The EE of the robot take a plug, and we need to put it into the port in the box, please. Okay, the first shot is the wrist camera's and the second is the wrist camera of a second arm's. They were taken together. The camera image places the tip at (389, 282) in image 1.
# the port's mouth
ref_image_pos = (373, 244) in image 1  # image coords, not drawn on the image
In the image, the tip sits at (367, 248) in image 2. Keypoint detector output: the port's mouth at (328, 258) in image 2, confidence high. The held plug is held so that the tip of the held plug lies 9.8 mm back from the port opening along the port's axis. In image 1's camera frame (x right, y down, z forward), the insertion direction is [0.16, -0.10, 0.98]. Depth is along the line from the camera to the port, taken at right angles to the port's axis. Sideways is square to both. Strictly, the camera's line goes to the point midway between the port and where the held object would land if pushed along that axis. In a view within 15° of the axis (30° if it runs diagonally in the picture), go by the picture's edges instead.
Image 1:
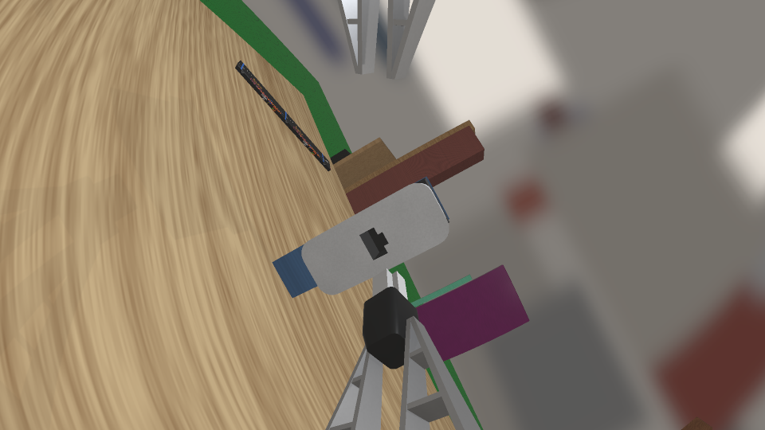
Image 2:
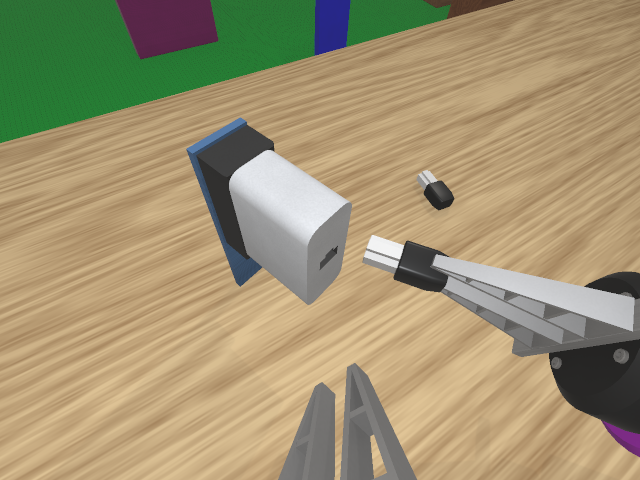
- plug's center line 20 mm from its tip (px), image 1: (391, 317)
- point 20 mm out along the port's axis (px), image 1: (362, 255)
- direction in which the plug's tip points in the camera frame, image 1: [-0.02, -0.38, 0.93]
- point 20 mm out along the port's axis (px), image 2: (365, 285)
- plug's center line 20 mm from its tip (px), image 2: (410, 263)
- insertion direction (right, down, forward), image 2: [-0.76, -0.56, 0.34]
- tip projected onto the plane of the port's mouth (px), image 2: (349, 236)
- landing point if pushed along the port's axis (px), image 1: (392, 274)

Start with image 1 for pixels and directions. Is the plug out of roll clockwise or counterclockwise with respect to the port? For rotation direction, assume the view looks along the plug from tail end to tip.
counterclockwise

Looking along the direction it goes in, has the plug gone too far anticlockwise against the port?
Yes

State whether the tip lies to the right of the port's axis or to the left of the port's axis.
right

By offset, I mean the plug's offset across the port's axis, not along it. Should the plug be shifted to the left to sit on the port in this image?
Yes

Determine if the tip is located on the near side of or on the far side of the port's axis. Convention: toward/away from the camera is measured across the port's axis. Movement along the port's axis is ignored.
far side

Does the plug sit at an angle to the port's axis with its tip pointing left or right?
left

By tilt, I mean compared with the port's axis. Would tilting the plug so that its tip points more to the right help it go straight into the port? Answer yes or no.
yes

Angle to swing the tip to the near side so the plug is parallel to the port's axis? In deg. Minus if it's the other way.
-9.0

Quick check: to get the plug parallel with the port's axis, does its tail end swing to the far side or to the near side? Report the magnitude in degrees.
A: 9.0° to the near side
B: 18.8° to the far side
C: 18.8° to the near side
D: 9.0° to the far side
A
